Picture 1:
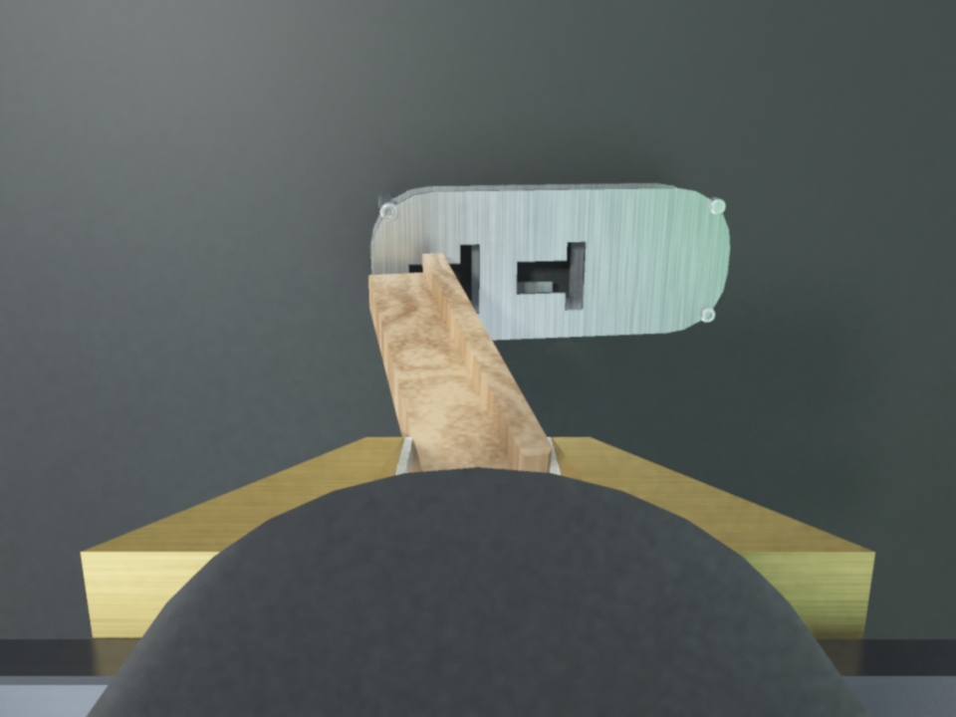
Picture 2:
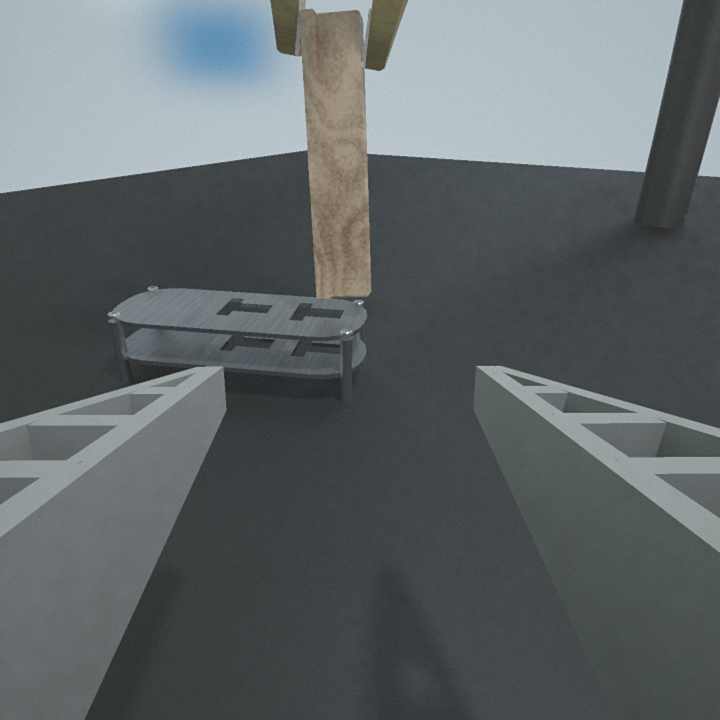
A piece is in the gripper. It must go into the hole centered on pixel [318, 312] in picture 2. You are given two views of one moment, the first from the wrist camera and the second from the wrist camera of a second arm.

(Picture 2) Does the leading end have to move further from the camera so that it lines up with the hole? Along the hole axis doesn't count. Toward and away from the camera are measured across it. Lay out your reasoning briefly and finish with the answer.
Picture 2: leading end at (345, 295), hole at (318, 312)
Picture 1: leading end at (405, 288), hole at (444, 280)
Let g be the gap along the axis, d the offset away from picture 2's camera, and s the offset to the right in picture 2
s ≈ 11.7 mm
In picture 2 it looks 7.2 mm out along the axis: 0.93 g + 0.36 d - 0.01 s = 7.2
In picture 1 it looks -2.7 mm out along the axis: 0.23 g + 0.94 d - 0.24 s = -2.7
Solving: g = 8.6 mm, d = -2.0 mm
Answer: Yes

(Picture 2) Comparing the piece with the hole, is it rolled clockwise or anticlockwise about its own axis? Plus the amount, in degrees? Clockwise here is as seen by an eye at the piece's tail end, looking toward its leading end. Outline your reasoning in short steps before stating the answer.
Across its leading end, its midline runs from (323, 295) to (368, 295)
Matched to the hole, that would run from (323, 295) to (368, 295)
So it's rolled about 0°
Answer: 0 degrees

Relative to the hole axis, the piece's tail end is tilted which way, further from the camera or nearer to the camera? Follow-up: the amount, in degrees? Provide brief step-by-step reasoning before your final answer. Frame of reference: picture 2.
If it were straight, the piece would be seen about 71° from end-on
It's seen about 79° from end-on
Its tail end leans 79 - 71 = 8° further from the camera, so its leading end points nearer to the camera
Answer: 8 degrees further

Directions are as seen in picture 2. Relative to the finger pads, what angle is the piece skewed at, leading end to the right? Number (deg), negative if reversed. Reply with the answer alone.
12

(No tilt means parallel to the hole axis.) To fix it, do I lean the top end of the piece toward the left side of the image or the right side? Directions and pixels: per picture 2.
Right side
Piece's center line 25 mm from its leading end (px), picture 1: (418, 323)
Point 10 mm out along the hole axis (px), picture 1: (448, 287)
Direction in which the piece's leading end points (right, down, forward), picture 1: [-0.22, -0.43, 0.88]
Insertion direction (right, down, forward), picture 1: [-0.14, -0.30, 0.94]
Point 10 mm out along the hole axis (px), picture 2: (318, 290)
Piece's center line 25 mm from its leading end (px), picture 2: (343, 234)
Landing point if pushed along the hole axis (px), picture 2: (345, 314)
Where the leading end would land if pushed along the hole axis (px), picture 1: (404, 282)

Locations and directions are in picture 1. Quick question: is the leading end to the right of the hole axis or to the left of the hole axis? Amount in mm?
11.9 mm left

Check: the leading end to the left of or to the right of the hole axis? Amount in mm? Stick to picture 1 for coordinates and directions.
11.9 mm left
